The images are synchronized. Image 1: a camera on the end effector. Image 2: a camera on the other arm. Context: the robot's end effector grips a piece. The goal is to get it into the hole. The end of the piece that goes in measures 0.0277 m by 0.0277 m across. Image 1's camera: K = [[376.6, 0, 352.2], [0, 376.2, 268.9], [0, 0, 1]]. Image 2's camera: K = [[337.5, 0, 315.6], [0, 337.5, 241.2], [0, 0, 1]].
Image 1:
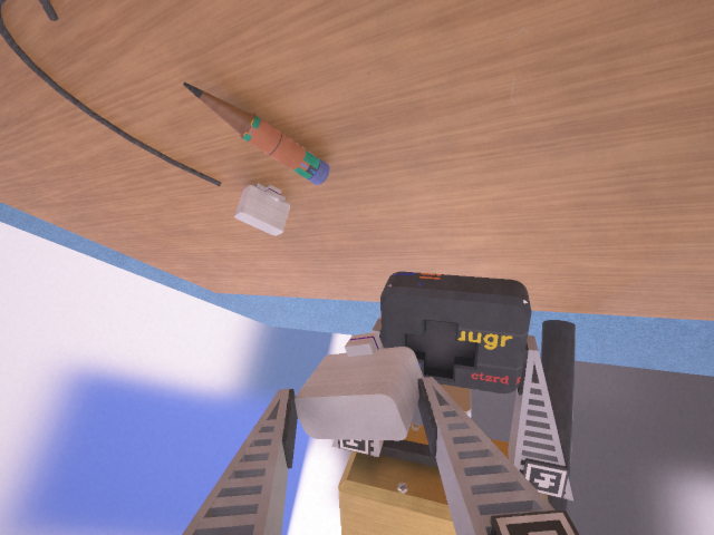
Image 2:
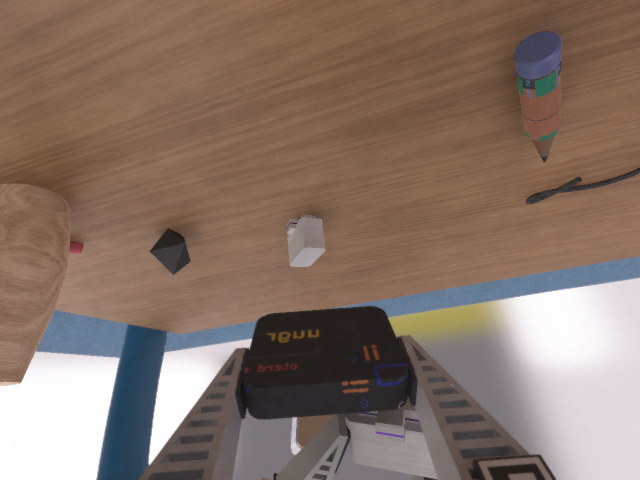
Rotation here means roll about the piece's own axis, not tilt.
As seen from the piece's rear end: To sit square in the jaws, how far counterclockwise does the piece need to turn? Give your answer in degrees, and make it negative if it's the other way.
-19

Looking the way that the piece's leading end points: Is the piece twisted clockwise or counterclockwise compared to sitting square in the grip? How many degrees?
counterclockwise, 19°

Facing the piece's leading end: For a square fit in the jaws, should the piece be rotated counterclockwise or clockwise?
counterclockwise
